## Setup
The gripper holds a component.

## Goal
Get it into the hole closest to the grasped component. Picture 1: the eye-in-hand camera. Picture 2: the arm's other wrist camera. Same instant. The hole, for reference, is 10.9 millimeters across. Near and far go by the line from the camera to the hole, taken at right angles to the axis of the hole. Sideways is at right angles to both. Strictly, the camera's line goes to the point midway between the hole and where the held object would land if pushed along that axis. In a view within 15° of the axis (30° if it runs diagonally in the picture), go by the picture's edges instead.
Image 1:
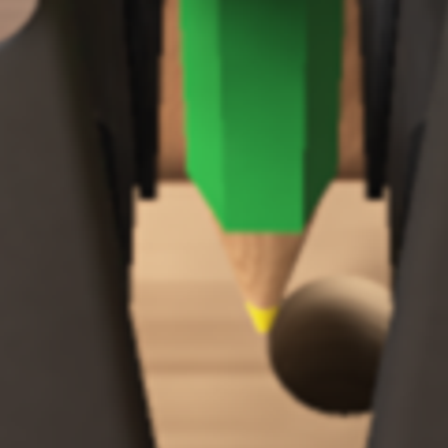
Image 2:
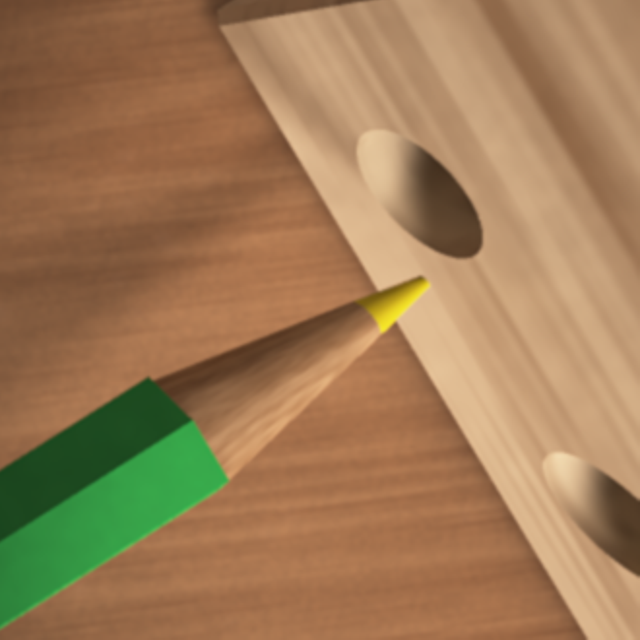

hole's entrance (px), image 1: [342, 344]
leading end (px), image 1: [263, 325]
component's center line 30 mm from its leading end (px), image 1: [262, 94]
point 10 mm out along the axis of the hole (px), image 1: [345, 275]
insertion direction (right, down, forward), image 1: [0.01, 0.70, 0.72]
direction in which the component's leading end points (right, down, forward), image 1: [0.00, 0.69, 0.73]
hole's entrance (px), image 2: [416, 194]
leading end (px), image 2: [424, 281]
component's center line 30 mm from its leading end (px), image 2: [73, 503]
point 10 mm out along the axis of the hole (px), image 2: [300, 266]
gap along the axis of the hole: 3 mm
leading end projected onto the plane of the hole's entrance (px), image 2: [456, 260]
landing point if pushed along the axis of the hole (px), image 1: [263, 344]
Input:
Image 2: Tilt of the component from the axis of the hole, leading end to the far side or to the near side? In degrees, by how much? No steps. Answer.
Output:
far side, 1 degree
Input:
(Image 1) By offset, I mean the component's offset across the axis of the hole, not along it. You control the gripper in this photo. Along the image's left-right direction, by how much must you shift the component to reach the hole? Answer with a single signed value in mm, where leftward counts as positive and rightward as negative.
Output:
-6 mm
